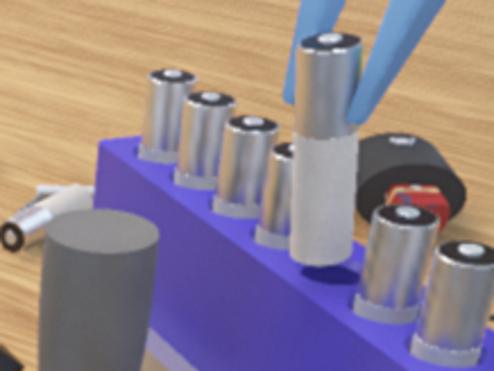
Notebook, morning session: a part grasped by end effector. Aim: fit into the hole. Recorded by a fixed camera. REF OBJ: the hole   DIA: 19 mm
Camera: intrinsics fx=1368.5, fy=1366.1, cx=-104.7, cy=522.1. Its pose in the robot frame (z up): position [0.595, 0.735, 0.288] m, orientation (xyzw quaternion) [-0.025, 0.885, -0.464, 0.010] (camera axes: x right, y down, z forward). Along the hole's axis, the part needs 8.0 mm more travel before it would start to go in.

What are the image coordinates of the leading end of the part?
[320, 253]
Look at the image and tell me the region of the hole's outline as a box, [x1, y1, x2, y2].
[301, 257, 363, 282]
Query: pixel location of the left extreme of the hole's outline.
[301, 265]
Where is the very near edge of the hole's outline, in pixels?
[330, 282]
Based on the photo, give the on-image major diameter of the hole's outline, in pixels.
62 px
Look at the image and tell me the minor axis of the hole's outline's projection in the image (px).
24 px
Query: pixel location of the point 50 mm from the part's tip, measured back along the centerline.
[327, 93]
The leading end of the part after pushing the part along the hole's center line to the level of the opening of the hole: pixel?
[316, 277]
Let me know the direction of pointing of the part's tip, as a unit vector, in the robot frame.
[-0.14, 0.00, -0.99]
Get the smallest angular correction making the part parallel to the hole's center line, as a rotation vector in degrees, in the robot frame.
[0, -8, 0]
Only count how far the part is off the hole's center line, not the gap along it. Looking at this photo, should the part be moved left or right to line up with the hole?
It should be moved right.
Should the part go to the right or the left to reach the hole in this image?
The right
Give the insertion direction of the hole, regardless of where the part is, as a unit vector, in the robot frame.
[0.00, 0.00, -1.00]
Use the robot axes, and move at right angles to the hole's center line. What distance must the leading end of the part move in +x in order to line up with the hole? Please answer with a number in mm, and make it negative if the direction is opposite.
-6.4
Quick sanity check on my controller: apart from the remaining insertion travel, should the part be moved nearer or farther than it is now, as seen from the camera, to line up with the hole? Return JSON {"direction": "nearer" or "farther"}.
{"direction": "farther"}
